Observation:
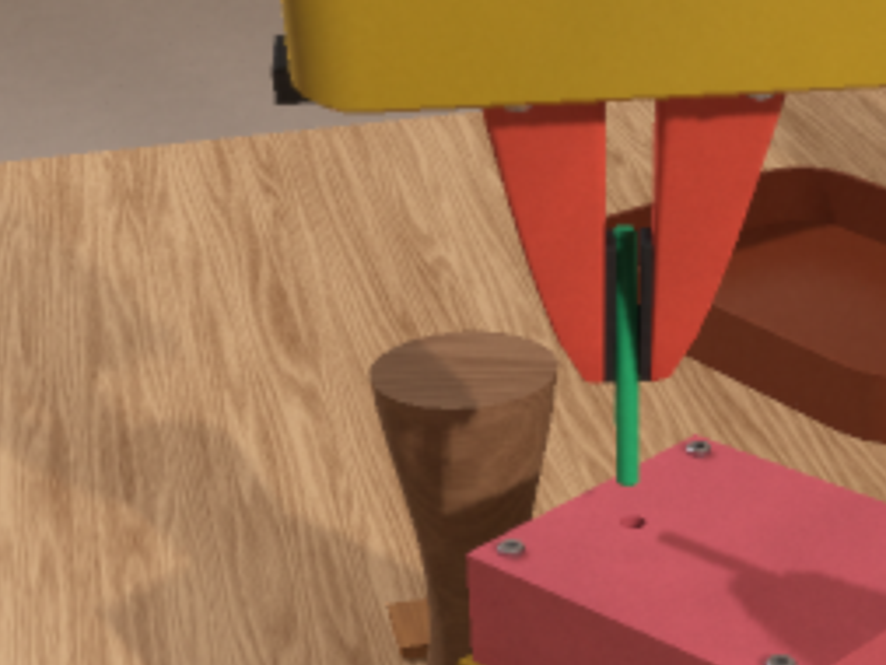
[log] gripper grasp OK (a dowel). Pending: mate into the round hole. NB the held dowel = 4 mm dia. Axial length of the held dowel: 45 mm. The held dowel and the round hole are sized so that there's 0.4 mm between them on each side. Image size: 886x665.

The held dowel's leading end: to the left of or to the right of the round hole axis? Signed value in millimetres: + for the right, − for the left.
-1

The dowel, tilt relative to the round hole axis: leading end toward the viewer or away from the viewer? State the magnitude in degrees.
0.0 deg
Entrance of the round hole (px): (632, 522)
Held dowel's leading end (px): (628, 483)
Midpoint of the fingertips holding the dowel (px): (625, 373)
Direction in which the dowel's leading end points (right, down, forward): [0.06, 0.82, 0.57]
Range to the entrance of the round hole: 36.0 cm
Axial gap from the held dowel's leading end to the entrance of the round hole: 8 mm
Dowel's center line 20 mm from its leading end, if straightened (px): (627, 375)
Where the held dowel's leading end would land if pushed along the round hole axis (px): (628, 521)
